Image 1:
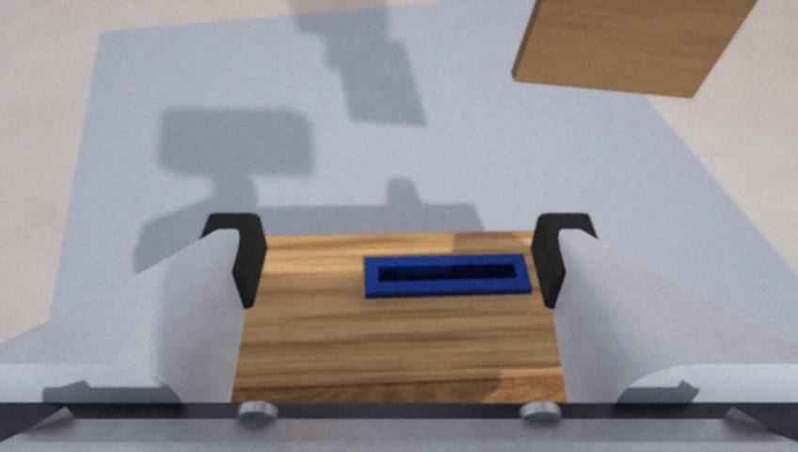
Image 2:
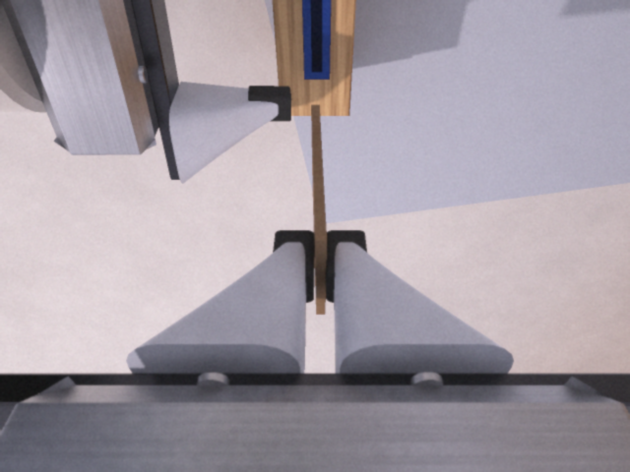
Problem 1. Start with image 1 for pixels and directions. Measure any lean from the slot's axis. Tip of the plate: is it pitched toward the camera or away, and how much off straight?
Toward, 5°
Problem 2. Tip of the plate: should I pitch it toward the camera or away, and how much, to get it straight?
Away, 5°
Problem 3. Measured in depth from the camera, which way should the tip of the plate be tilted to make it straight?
Away from the camera
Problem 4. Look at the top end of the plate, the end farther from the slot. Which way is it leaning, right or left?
Right
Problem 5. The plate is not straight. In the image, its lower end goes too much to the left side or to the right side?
left
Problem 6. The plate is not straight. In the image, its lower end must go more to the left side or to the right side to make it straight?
right
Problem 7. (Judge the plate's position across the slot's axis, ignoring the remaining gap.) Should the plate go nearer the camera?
Yes
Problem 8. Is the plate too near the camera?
No
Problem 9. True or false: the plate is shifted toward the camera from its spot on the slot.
False
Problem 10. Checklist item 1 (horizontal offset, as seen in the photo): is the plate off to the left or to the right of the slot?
Right
